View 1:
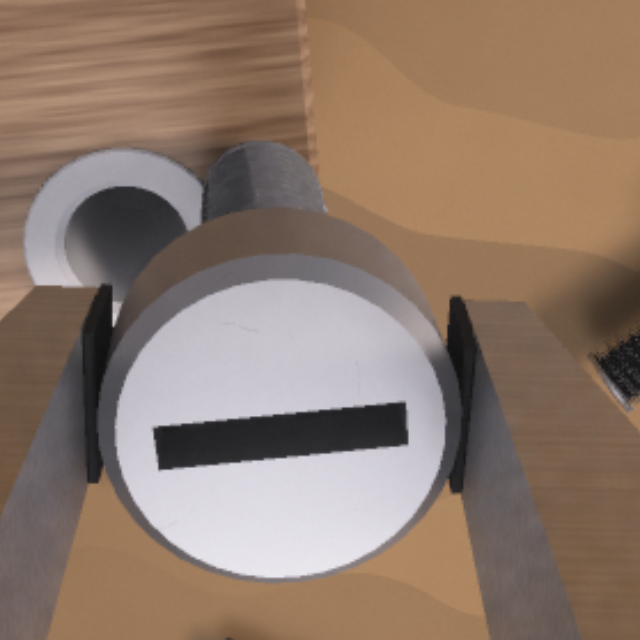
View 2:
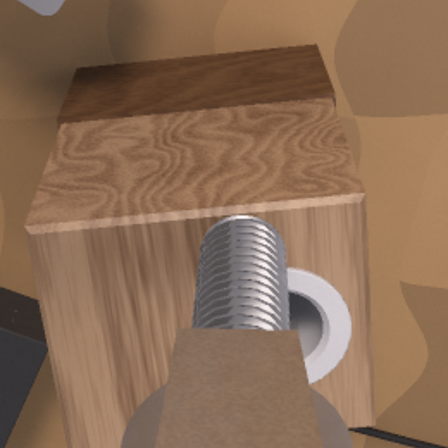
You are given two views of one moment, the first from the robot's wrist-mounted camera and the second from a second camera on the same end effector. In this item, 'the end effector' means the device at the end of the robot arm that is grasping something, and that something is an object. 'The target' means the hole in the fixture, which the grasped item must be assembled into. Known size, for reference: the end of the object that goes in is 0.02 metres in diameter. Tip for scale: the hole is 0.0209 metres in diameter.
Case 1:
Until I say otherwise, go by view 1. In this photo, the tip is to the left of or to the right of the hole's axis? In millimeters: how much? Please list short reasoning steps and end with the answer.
Tip at (261, 197), hole at (126, 249)
Gap along the axis ≈ 0.6 mm
Pushed straight in, it lands at (261, 196)
Its miss has a component of 132.9 px to the right
Scale that way ≈ 6.07 px/mm
Offset = 132.9 / 6.07 = 21.9 mm
Answer: 21.9 mm right

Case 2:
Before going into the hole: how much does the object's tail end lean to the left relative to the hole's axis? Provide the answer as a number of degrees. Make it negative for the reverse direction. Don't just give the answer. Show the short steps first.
Tip at (261, 197)
50 mm back along its center line: (270, 305)
If it were straight, that would be at (275, 323)
The difference has a component of 5.8 px to the left
At about 7.7 px/mm, that's 5.8 / 7.7 = 0.8 mm
Its tail end leans asin(0.8 / 50) = 1° that way, so its tip points to the right
Answer: 1

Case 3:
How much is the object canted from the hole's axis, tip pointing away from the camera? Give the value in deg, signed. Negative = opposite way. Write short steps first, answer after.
Tip at (261, 197)
50 mm back along its center line: (270, 305)
If it were straight, that would be at (275, 323)
The difference has a component of 17.8 px nearer to the camera
At about 7.09 px/mm, that's 17.8 / 7.09 = 2.5 mm
Its tail end leans asin(2.5 / 50) = 3° that way, so its tip points further from the camera
Answer: 3

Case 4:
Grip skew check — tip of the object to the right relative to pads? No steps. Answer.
No

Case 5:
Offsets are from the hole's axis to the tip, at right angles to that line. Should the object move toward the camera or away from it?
away

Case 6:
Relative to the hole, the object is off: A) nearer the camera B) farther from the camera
A
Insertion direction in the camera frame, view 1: [-0.07, -0.45, 0.89]
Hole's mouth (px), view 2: (280, 332)
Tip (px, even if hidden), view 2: (242, 250)
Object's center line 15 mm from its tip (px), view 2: (241, 285)
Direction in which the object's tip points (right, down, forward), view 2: [0.02, -0.40, 0.92]
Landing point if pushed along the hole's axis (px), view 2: (242, 249)
